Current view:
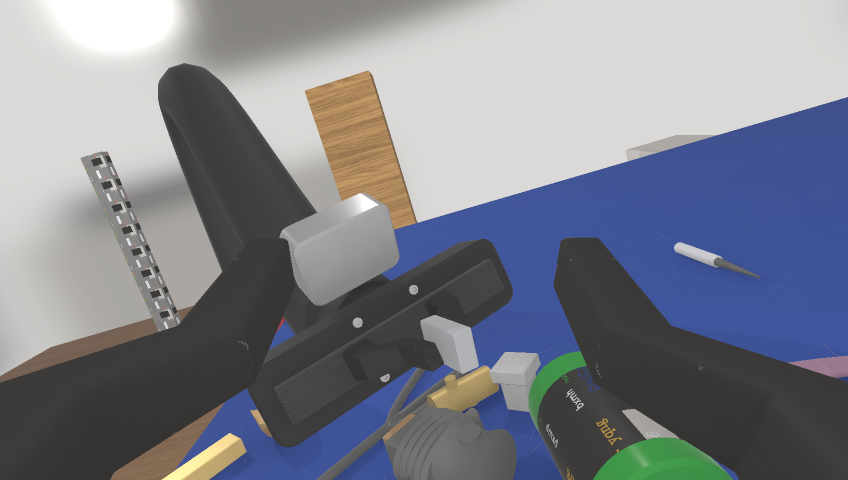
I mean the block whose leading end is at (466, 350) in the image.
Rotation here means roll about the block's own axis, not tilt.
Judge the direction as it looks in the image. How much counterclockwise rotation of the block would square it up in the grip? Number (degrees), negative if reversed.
10
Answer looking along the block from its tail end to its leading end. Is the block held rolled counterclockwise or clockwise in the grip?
Counterclockwise
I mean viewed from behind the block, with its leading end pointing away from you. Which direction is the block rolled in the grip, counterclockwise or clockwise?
Counterclockwise
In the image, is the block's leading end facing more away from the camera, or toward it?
Toward
